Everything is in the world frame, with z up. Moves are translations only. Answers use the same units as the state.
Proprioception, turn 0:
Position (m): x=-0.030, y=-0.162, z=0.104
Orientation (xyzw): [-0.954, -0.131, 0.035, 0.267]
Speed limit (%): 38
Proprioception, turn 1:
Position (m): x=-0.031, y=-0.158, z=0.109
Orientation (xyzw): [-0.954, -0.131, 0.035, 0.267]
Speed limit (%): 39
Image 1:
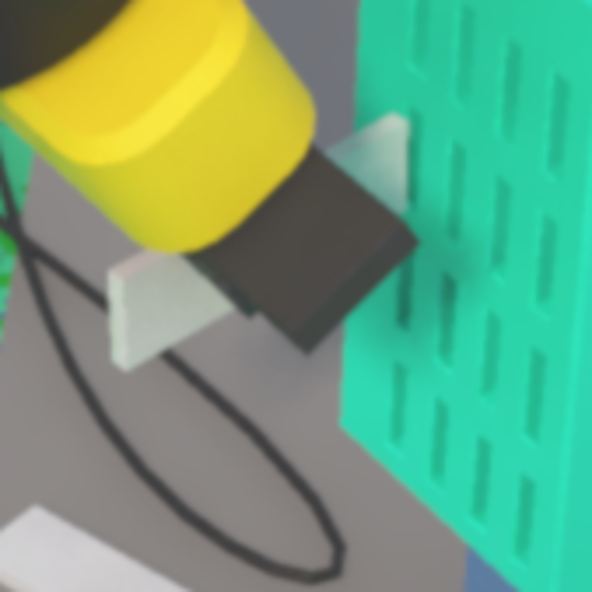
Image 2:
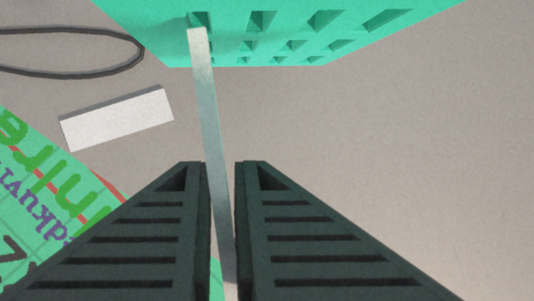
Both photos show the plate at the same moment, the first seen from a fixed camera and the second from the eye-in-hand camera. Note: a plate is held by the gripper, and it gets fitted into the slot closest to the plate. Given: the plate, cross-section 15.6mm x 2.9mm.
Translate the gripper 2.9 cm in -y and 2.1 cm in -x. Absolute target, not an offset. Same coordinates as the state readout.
x=-0.052, y=-0.187, z=0.109
